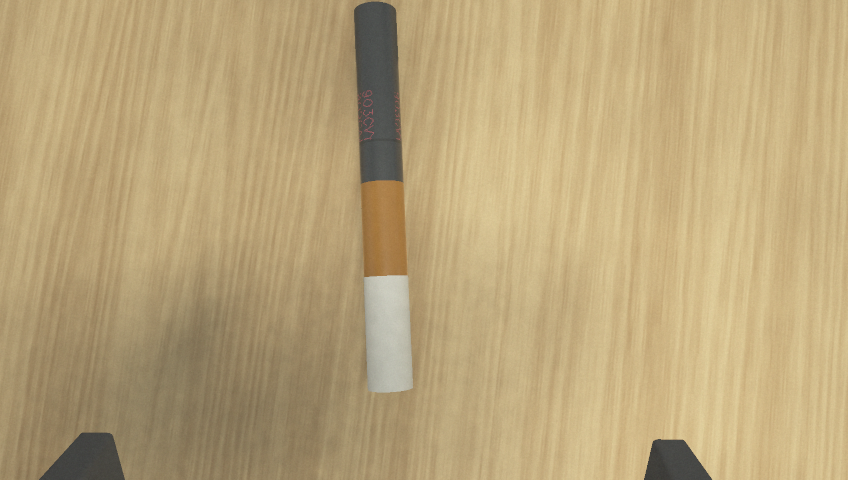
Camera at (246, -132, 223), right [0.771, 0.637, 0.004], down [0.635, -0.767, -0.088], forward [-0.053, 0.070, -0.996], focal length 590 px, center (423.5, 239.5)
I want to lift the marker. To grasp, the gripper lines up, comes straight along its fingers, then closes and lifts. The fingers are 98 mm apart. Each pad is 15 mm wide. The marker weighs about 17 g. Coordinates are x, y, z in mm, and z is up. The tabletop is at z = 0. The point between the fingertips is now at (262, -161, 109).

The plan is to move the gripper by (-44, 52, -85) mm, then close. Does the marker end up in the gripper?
No
